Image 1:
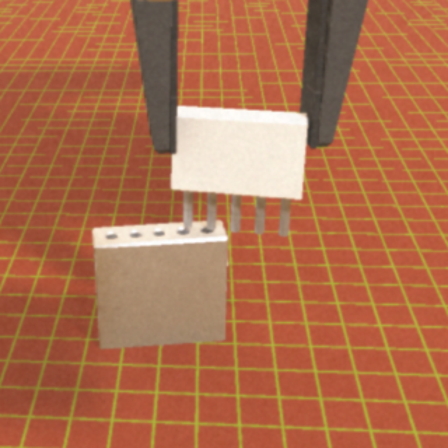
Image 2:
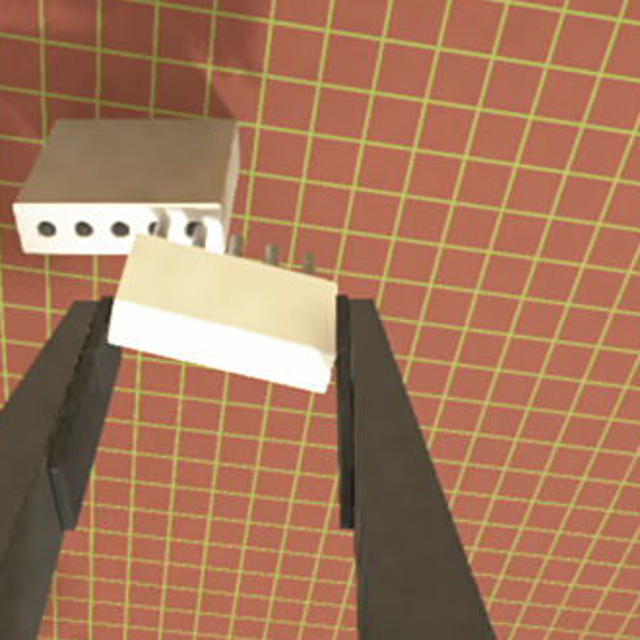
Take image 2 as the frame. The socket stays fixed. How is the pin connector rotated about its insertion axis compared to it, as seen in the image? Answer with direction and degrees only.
clockwise 17 degrees

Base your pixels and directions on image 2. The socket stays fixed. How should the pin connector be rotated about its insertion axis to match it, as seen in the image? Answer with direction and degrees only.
counterclockwise 17 degrees

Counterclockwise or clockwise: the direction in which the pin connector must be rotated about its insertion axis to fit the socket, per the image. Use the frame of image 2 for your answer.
counterclockwise

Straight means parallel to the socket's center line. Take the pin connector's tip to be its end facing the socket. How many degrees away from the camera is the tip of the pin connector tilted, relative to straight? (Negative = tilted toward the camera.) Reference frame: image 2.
3°

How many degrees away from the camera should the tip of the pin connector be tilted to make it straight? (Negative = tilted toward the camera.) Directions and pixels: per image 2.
-3°

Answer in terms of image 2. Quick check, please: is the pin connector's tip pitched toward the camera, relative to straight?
No

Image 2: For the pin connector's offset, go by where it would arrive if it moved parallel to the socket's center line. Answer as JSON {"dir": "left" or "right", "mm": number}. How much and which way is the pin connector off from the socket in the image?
{"dir": "right", "mm": 15.8}

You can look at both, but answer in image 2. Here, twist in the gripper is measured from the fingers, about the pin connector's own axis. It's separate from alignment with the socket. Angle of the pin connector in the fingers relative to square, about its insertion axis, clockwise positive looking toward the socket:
+17°

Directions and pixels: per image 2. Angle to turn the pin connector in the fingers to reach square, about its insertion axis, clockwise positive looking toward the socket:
-17°
